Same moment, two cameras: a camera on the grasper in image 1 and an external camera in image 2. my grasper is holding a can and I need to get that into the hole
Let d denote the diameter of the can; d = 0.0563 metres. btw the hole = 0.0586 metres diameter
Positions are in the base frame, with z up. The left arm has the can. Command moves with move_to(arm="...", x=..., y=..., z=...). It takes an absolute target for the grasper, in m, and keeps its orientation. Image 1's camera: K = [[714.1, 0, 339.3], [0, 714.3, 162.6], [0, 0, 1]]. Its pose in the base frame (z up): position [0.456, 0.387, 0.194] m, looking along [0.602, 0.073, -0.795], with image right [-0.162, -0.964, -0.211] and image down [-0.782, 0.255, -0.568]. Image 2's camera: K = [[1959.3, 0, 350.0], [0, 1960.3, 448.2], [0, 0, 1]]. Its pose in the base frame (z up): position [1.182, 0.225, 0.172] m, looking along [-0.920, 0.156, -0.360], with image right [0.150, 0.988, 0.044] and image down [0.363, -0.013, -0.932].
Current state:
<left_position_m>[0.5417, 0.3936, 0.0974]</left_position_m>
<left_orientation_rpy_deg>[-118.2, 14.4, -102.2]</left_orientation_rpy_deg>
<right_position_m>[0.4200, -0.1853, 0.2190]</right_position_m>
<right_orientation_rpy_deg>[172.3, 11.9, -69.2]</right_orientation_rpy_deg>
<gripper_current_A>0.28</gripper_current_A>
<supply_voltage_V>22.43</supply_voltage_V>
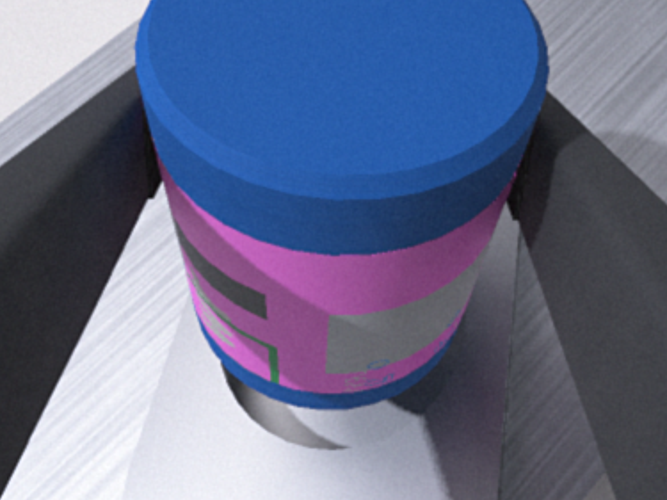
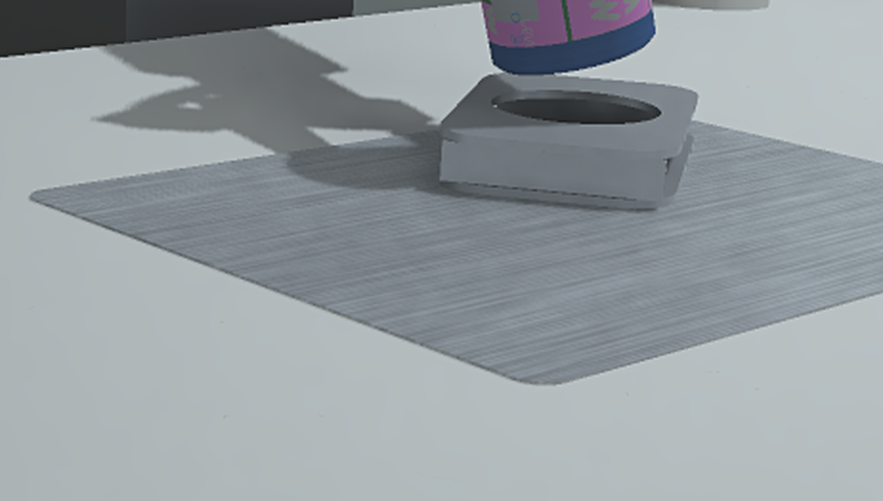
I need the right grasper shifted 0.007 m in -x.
move_to(arm="right", x=0.4130, y=-0.1853, z=0.2190)
